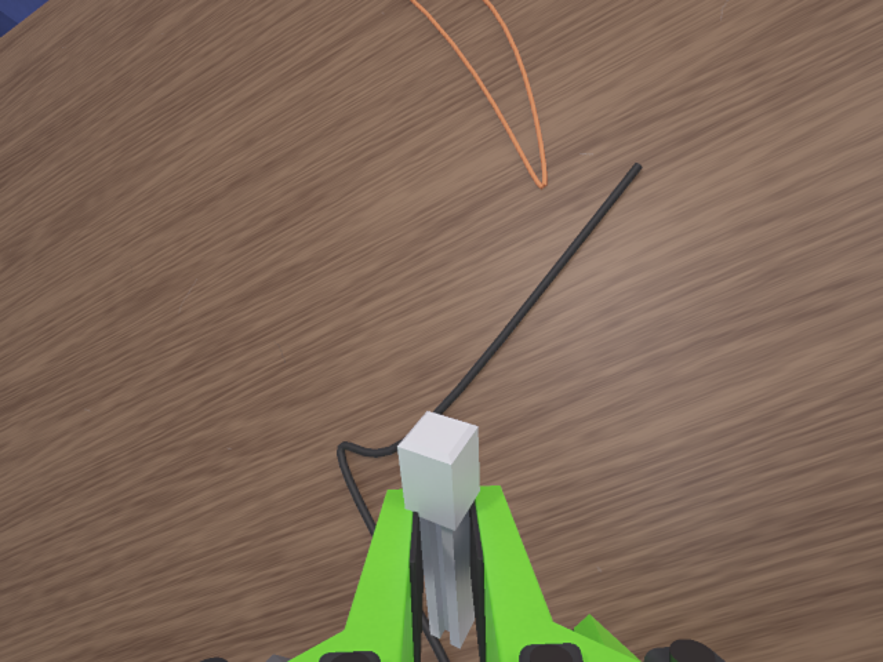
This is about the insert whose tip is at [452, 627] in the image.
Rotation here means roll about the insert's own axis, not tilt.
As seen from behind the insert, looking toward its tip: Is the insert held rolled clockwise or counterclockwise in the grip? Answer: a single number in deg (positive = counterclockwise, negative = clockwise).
-29.5
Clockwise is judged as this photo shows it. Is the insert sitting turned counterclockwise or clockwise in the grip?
Clockwise
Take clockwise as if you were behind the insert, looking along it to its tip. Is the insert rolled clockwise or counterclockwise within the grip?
Clockwise
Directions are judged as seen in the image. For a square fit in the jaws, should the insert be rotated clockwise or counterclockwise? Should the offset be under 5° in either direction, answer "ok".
Counterclockwise
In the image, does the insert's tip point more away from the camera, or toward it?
Away
